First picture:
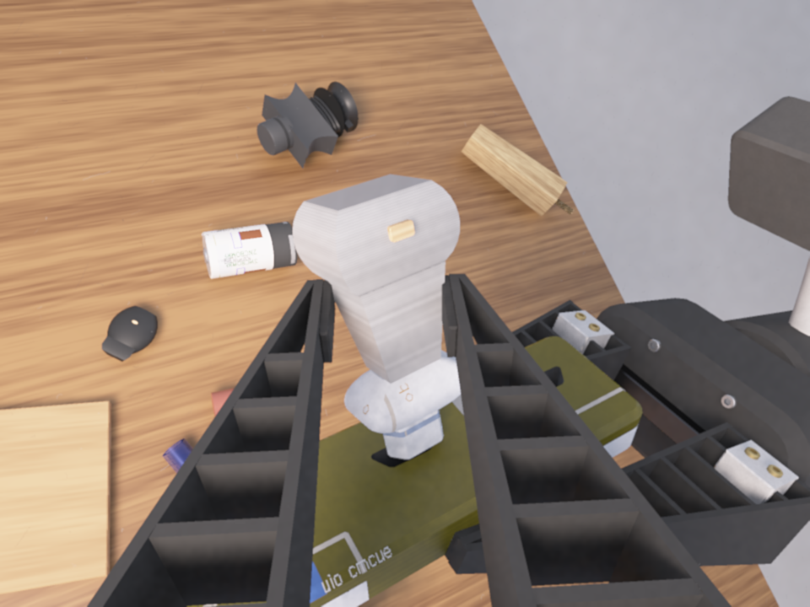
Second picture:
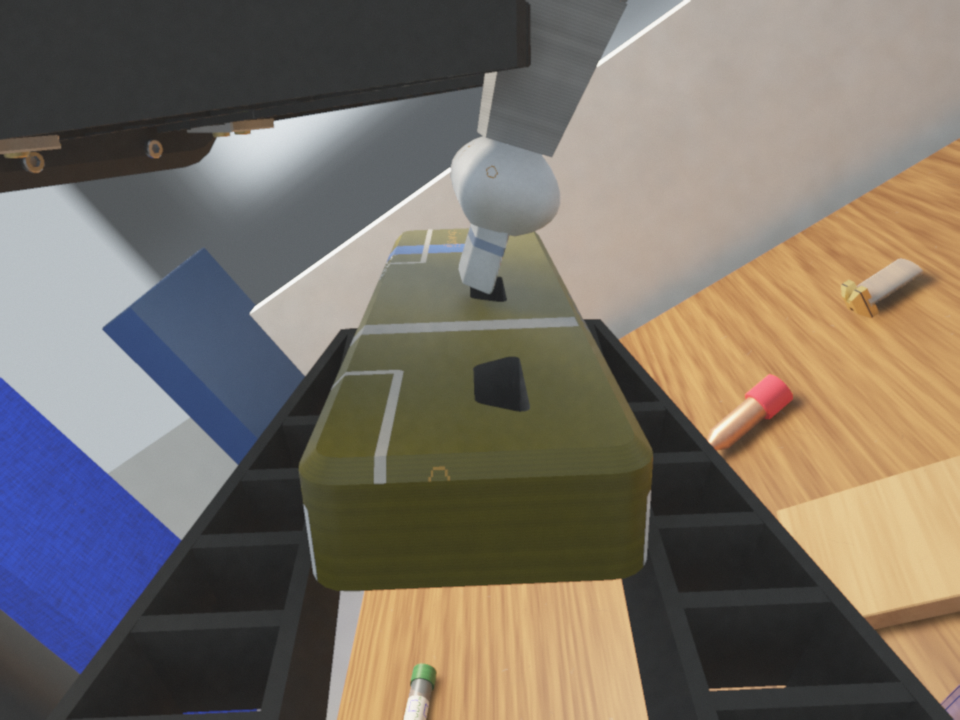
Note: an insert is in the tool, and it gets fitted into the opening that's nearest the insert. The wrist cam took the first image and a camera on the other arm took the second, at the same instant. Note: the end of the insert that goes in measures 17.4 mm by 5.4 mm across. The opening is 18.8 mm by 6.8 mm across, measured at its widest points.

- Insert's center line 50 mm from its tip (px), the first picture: (383,272)
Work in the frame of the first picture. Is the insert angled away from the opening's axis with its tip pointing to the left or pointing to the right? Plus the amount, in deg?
Right, 9.7°
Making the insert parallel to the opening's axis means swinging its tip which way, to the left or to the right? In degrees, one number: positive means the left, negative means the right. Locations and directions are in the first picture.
9.7
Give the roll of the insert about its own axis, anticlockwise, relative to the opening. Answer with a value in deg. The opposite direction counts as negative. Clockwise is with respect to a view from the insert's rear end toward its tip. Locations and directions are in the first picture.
4.2
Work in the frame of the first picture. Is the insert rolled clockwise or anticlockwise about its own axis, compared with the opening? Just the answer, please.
Anticlockwise
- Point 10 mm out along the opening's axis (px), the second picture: (485,237)
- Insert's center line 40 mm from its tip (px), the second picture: (538,59)
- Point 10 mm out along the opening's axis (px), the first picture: (405,425)
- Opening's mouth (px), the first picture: (406,449)
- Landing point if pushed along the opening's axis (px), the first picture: (420,451)
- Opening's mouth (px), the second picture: (487,288)
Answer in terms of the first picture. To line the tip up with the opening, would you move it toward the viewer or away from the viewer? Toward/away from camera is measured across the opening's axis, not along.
Away
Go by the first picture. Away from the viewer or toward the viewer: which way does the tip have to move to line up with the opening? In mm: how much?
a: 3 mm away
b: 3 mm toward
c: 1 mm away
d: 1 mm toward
c
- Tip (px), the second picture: (473,278)
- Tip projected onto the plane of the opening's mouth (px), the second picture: (473,293)
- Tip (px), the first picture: (420,445)
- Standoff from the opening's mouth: 3 mm
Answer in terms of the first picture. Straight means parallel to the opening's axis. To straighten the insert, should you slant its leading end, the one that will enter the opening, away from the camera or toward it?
away
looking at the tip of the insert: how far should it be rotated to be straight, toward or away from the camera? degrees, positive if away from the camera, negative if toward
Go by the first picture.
+15.5°
